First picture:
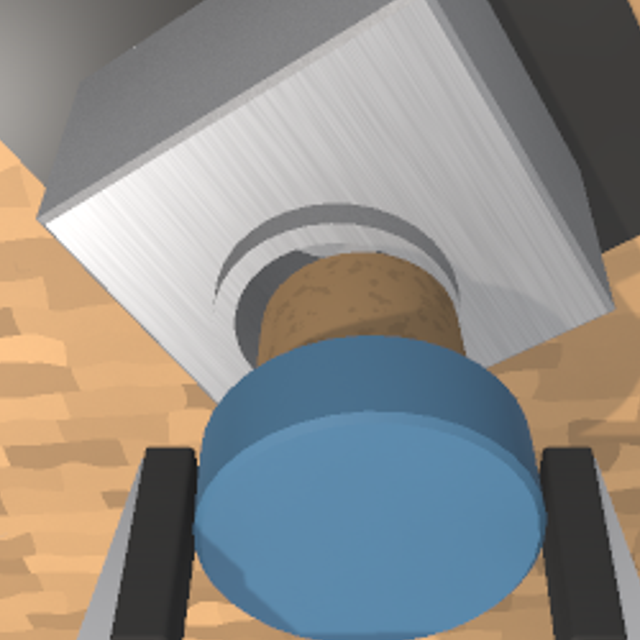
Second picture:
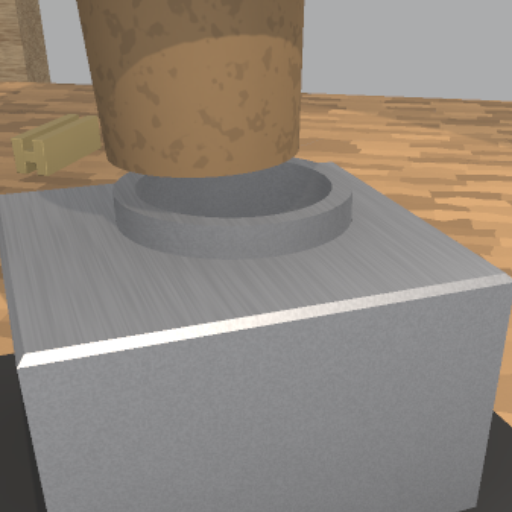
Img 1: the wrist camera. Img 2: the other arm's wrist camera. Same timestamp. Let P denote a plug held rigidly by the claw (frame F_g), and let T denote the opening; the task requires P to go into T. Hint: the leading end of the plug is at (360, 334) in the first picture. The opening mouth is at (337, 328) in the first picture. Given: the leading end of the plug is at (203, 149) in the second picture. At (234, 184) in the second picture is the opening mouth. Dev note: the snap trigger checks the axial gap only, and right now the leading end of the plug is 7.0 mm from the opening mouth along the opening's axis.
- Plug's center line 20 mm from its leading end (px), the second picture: (193, 16)
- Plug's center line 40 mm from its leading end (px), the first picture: (369, 521)
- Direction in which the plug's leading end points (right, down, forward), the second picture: [0.01, 0.86, 0.52]
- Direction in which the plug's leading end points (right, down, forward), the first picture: [-0.04, -0.73, 0.69]
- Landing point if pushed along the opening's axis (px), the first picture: (359, 306)
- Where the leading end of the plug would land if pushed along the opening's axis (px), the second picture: (206, 191)
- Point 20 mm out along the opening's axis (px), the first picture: (336, 411)
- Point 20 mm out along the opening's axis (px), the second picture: (230, 62)

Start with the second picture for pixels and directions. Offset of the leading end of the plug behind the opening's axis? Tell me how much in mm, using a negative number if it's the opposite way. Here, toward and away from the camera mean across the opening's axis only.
-3.4

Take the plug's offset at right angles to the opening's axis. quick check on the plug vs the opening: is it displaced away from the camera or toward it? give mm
toward the camera, 3.4 mm

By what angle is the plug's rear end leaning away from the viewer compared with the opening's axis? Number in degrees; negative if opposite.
0

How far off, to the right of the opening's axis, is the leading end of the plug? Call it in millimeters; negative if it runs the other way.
-4.9

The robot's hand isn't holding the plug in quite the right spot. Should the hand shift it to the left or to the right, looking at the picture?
It should shift it to the right.
